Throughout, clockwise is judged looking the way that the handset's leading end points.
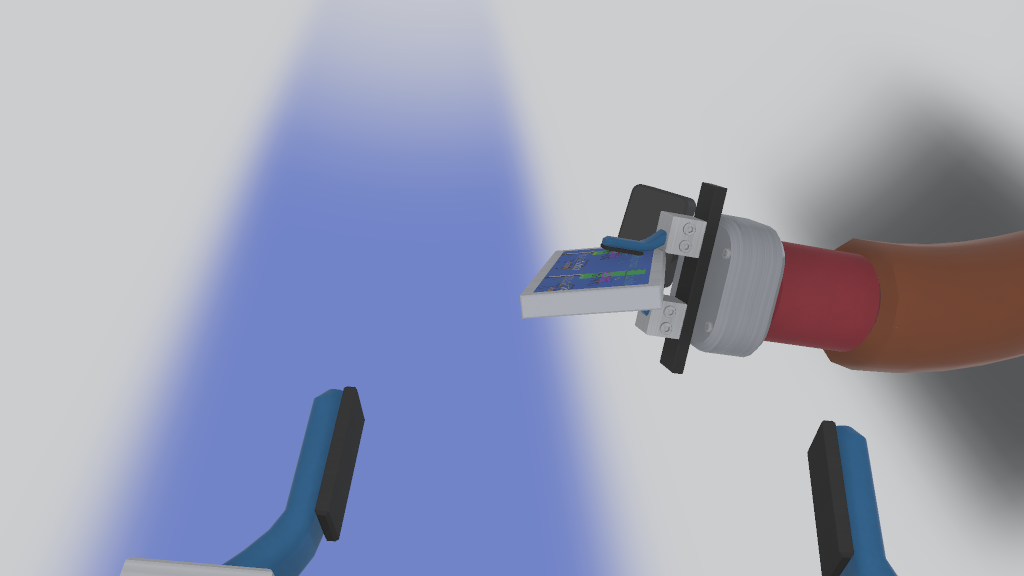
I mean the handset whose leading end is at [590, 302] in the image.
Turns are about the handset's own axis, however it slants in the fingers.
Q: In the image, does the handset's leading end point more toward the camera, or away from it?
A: Toward
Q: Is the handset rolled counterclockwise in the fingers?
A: No
